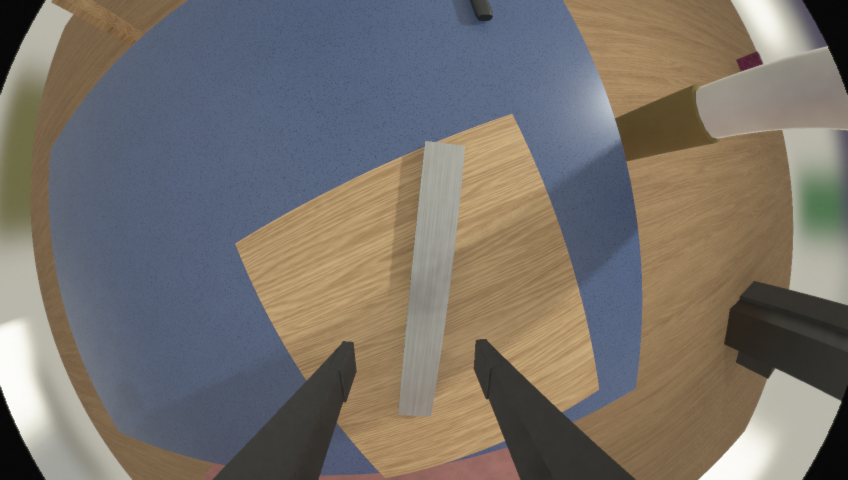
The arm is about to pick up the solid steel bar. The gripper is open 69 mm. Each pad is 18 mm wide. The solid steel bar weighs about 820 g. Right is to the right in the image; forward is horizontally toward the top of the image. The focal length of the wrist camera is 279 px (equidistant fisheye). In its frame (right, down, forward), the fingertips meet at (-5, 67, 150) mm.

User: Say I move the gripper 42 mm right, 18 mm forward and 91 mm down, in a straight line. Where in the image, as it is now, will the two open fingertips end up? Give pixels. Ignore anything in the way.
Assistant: (421, 288) and (498, 285)

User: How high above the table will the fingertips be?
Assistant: -2 mm

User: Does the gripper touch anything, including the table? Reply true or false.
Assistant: true

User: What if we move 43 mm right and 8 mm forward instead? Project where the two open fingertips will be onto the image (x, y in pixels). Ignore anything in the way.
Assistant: (430, 345) and (543, 336)

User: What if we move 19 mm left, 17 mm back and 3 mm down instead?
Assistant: (329, 376) and (440, 378)
